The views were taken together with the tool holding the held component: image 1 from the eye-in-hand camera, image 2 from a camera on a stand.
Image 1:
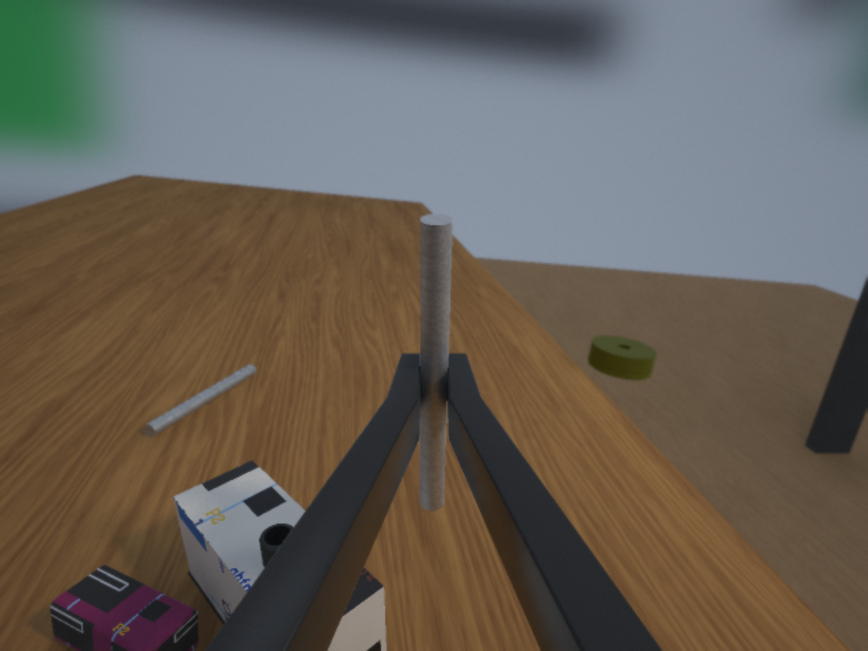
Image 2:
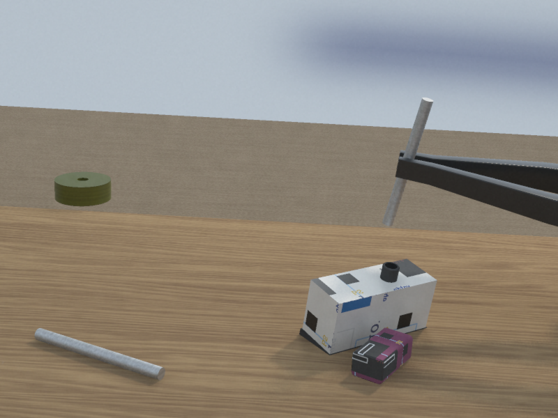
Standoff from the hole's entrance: 6.0 mm
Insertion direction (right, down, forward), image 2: [-0.13, 0.90, 0.42]
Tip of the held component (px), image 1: (432, 501)
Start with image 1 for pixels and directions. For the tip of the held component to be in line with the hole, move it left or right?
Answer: Left
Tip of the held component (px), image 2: (387, 223)
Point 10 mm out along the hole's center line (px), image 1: (273, 503)
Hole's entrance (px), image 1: (277, 535)
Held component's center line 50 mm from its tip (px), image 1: (434, 330)
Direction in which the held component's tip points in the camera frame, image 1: [-0.01, 0.86, 0.51]
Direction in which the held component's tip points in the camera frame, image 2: [-0.23, 0.88, 0.43]
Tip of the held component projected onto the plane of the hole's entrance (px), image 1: (431, 519)
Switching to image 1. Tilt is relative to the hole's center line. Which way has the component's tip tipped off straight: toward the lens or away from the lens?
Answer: Away from the lens, by 5.6°.
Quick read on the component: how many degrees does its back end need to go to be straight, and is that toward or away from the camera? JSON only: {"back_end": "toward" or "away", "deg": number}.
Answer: {"back_end": "away", "deg": 5.6}
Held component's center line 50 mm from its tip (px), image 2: (414, 141)
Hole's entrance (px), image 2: (391, 265)
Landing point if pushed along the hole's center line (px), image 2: (385, 232)
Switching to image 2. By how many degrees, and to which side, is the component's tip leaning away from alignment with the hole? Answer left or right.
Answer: 5.7 degrees, left
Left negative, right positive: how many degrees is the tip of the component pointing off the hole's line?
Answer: -5.7°
